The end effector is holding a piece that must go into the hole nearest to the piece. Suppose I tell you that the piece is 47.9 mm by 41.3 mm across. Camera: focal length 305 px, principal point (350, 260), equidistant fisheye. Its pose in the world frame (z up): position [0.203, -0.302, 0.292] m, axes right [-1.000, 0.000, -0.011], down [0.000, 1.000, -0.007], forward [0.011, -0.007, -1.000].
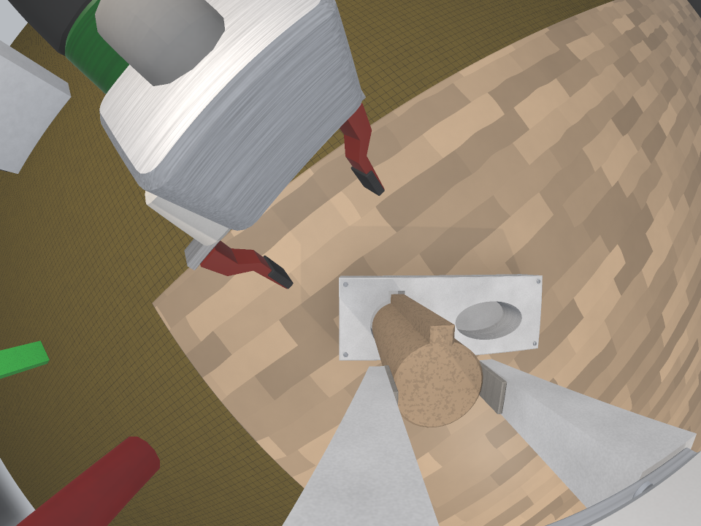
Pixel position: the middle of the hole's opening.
(396, 324)

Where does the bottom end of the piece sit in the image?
(396, 326)

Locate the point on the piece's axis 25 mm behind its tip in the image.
(401, 333)

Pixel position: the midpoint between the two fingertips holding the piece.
(432, 377)

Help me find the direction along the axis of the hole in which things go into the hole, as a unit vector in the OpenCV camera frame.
[0.01, 0.01, 1.00]

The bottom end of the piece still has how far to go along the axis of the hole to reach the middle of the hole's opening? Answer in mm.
Unclear when looking along the axis: probably 0 to 22 mm. A look from the side would settle it.

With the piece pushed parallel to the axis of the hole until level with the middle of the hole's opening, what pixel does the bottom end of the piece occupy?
(396, 326)

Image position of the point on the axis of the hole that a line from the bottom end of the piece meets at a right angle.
(396, 325)

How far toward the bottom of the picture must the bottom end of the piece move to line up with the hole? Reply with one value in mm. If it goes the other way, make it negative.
-1.3

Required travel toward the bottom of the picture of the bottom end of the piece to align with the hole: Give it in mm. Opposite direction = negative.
-1.3

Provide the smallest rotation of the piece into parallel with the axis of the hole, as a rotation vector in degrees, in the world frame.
[0, 0, 0]

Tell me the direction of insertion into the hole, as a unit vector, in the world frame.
[0.00, 0.00, -1.00]

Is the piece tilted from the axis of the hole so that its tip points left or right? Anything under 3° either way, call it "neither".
neither

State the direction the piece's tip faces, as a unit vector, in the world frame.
[0.01, 0.00, -1.00]
